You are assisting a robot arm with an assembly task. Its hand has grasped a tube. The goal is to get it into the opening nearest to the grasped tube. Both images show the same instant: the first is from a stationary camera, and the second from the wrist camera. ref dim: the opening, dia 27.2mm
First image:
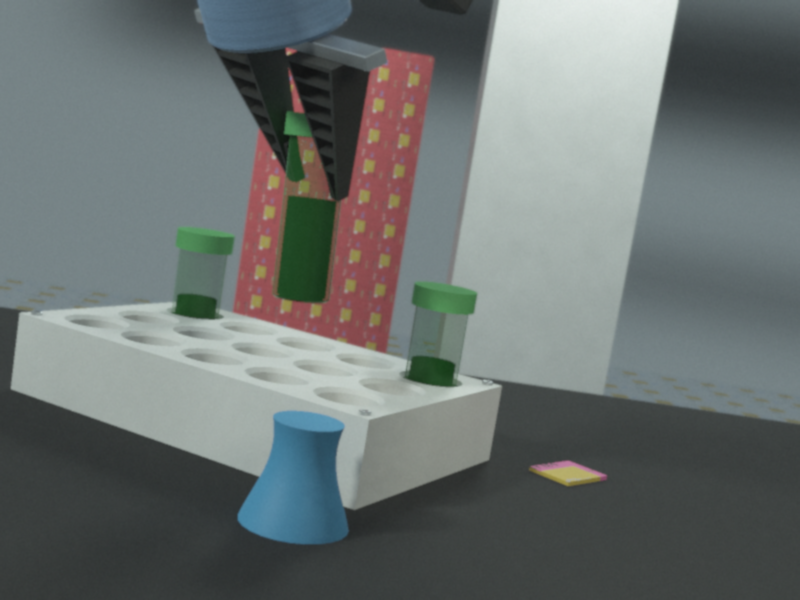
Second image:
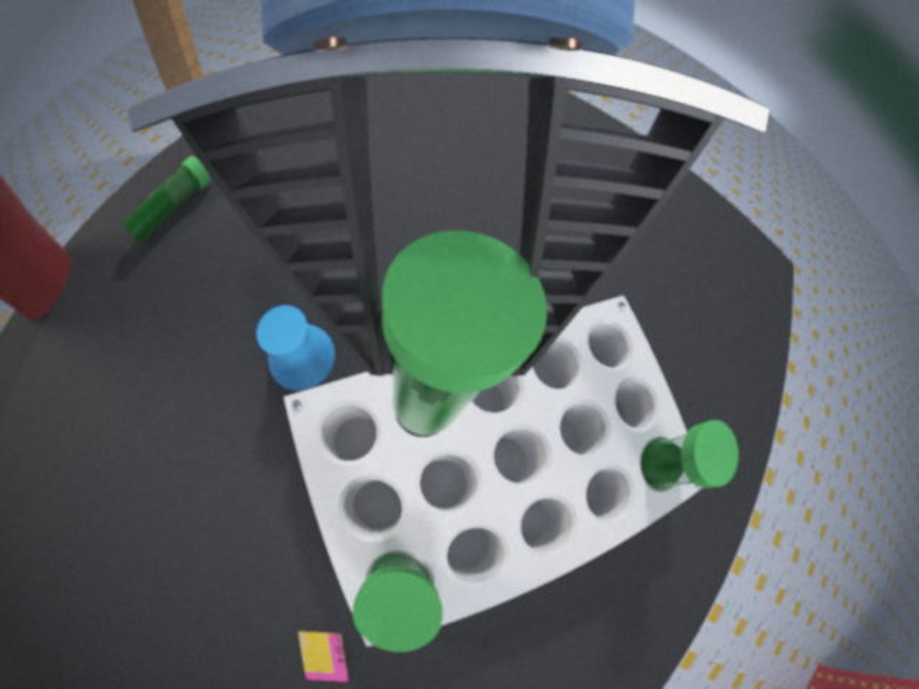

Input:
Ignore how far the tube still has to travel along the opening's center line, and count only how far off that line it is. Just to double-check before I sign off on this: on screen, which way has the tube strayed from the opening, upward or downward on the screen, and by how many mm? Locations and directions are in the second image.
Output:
Downward, 5.0 mm
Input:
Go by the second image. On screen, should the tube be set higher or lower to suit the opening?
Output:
higher
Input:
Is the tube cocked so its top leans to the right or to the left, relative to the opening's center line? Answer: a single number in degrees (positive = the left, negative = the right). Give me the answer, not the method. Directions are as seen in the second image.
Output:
-2
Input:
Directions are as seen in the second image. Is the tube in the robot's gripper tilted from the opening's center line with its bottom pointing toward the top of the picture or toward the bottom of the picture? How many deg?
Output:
1 degree down
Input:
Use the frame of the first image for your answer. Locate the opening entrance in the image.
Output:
[279, 375]
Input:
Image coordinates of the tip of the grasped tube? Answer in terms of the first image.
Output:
[300, 299]
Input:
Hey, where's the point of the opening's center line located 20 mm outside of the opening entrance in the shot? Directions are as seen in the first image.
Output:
[286, 331]
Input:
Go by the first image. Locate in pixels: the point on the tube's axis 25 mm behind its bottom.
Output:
[307, 242]
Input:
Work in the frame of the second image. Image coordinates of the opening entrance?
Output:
[422, 408]
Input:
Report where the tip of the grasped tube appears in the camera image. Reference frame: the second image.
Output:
[425, 402]
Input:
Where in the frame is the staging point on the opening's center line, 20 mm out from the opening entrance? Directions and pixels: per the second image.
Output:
[424, 398]
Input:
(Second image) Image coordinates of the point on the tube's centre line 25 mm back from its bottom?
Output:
[433, 383]
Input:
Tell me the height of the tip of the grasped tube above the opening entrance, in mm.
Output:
35.0
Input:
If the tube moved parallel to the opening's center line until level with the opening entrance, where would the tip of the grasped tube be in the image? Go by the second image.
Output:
[422, 419]
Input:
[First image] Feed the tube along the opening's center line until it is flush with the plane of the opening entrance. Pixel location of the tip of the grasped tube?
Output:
[289, 375]
